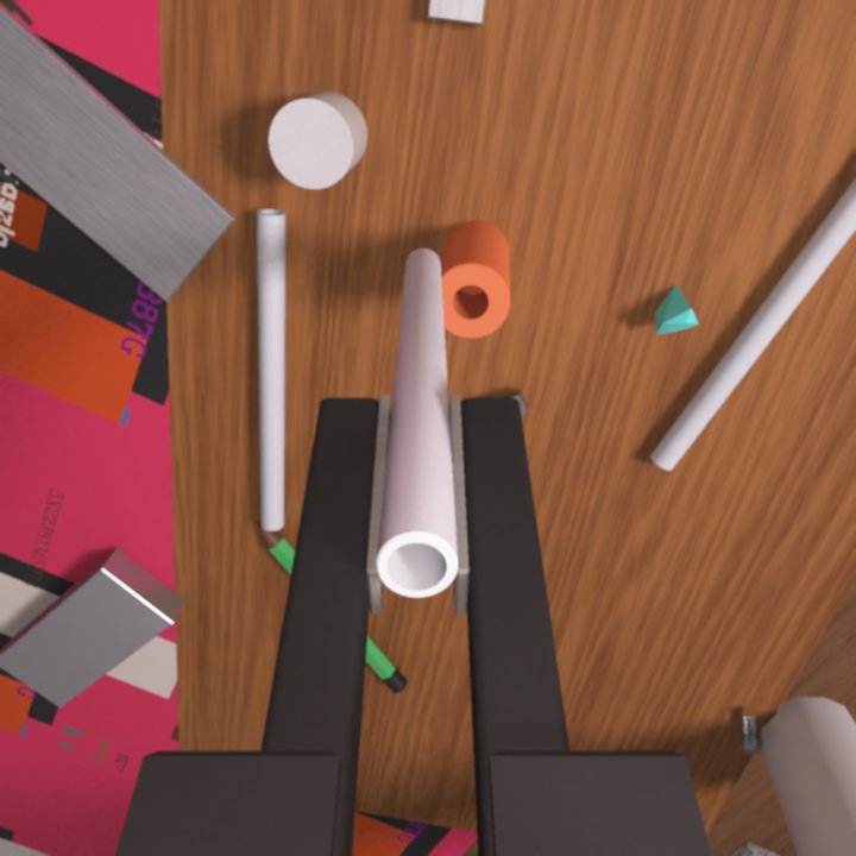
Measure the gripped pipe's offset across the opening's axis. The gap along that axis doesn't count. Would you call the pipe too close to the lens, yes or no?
Yes

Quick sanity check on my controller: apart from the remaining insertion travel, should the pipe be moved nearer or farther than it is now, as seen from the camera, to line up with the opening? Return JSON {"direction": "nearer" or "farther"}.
{"direction": "farther"}

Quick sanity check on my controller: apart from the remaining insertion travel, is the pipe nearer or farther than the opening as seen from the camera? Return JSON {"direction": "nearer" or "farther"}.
{"direction": "nearer"}

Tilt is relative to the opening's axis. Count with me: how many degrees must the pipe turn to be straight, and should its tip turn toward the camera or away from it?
2.2 degrees, toward the camera.

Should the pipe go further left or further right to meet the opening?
right

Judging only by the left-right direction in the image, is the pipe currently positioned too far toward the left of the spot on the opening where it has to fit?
Yes

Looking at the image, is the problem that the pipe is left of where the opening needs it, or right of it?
It's left of it.

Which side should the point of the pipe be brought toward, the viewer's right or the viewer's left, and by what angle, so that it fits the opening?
The viewer's right, 4.8°

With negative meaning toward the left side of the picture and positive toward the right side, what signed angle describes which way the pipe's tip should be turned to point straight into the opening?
+4.8°
